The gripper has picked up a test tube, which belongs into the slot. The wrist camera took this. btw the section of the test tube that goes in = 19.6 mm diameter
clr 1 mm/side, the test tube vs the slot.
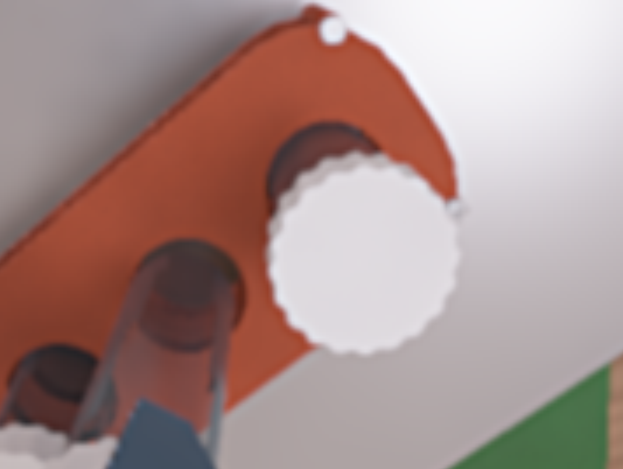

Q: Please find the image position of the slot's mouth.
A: (188, 297)
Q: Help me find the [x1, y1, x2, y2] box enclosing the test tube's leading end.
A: [133, 256, 229, 349]
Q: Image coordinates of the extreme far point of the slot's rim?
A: (182, 352)
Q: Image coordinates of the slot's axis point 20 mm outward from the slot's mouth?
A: (185, 332)
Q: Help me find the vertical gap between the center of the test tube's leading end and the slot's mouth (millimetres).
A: 1
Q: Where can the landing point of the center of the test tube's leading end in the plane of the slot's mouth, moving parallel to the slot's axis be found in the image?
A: (181, 301)
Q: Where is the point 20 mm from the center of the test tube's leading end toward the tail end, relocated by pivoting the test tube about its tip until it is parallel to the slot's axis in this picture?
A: (177, 340)
